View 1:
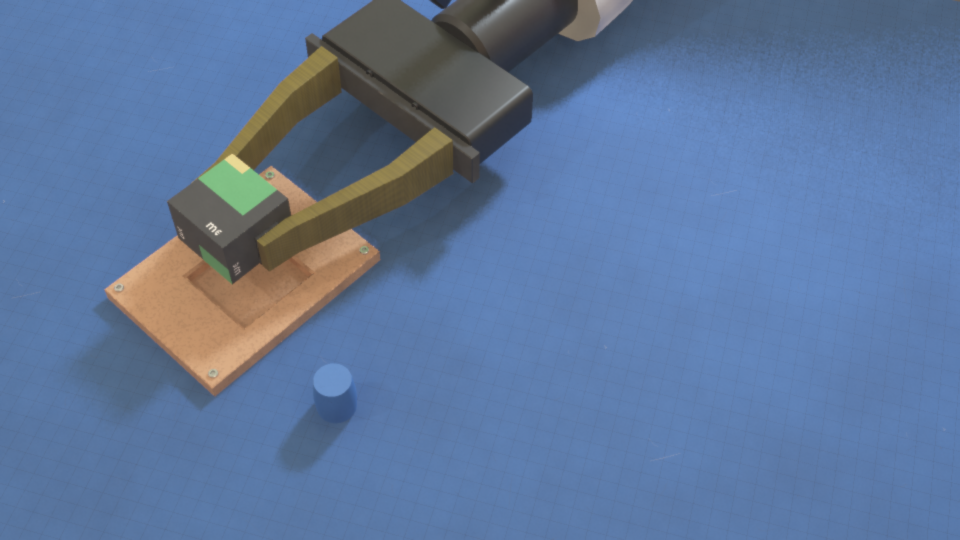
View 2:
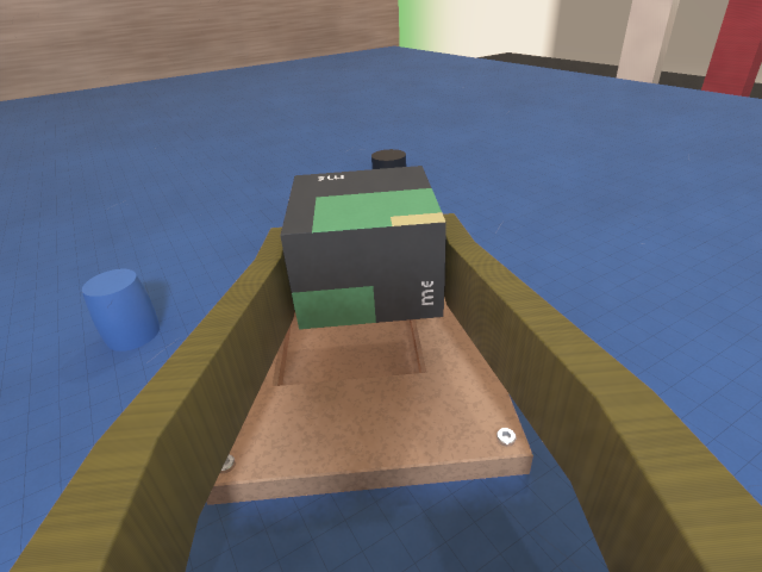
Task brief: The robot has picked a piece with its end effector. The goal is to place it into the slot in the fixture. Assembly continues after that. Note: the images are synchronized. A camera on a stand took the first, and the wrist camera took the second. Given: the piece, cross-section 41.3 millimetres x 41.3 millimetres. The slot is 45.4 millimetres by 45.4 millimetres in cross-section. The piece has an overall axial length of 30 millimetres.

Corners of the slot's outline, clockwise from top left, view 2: (290, 298), (405, 288), (421, 369), (276, 383)
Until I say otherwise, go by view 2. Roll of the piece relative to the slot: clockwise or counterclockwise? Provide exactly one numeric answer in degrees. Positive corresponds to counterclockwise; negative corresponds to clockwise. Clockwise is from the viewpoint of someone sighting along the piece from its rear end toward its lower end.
0
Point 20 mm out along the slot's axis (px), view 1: (243, 251)
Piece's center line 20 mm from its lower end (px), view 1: (230, 212)
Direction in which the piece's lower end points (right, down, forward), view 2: [0.06, 0.83, 0.56]
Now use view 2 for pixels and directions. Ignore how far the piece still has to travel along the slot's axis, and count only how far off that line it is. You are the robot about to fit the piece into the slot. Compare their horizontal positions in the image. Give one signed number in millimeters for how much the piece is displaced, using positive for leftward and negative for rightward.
-8.1 mm
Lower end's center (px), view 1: (236, 237)
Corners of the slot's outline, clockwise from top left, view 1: (185, 275), (253, 224), (311, 272), (244, 327)
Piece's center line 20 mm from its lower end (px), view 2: (363, 227)
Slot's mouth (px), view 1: (248, 274)
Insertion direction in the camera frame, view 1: [-0.01, 0.58, 0.81]
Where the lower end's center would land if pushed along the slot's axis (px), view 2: (372, 334)
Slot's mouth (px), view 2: (348, 330)
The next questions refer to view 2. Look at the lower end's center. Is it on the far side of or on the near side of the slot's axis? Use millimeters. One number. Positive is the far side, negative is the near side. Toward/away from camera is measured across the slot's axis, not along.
-3.5
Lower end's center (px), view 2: (368, 283)
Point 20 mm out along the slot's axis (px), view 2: (343, 283)
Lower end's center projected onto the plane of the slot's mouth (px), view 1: (243, 261)
